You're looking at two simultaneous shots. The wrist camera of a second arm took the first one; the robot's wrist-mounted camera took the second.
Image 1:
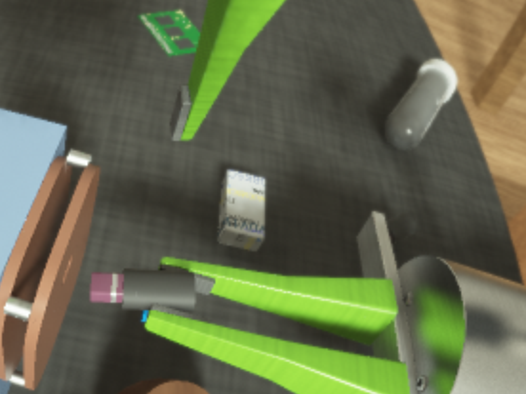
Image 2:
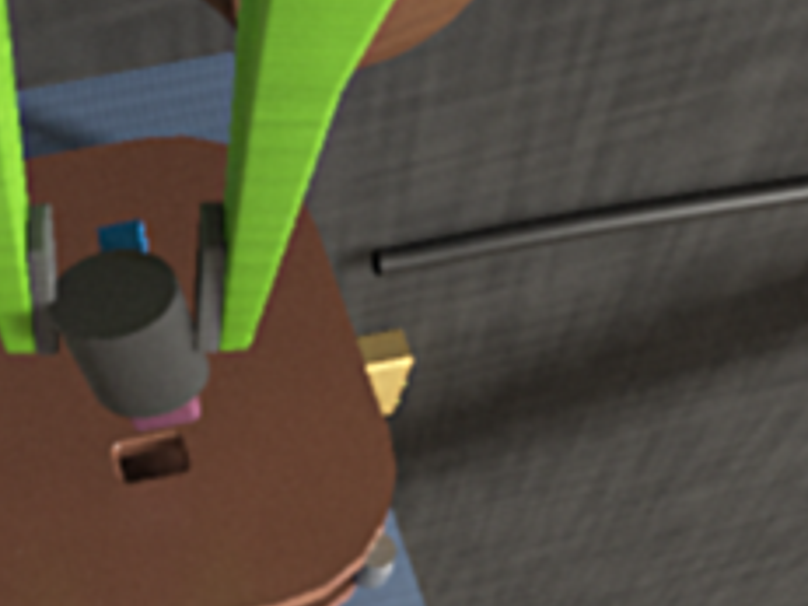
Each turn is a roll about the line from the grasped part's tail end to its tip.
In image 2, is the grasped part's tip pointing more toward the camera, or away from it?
Away
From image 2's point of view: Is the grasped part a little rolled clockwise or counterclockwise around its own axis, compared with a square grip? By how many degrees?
7° counterclockwise
